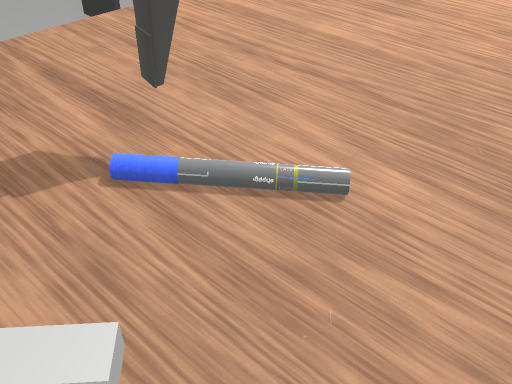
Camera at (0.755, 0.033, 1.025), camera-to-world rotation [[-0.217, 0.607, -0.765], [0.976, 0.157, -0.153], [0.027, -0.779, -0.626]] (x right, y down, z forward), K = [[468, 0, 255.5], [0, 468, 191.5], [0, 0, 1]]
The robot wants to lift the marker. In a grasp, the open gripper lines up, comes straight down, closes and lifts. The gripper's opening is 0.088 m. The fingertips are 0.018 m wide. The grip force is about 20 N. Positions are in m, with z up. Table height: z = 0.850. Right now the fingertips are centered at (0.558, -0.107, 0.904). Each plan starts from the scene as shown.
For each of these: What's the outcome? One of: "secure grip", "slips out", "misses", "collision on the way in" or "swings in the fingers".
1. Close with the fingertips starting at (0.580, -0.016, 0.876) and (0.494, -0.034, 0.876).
misses
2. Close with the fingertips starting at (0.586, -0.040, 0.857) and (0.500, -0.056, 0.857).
secure grip
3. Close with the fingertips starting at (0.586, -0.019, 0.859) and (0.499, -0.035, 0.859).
secure grip
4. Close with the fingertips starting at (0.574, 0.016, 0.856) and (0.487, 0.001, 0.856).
secure grip
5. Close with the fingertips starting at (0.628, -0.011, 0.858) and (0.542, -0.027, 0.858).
collision on the way in
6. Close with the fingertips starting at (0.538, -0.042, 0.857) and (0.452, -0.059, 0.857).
collision on the way in
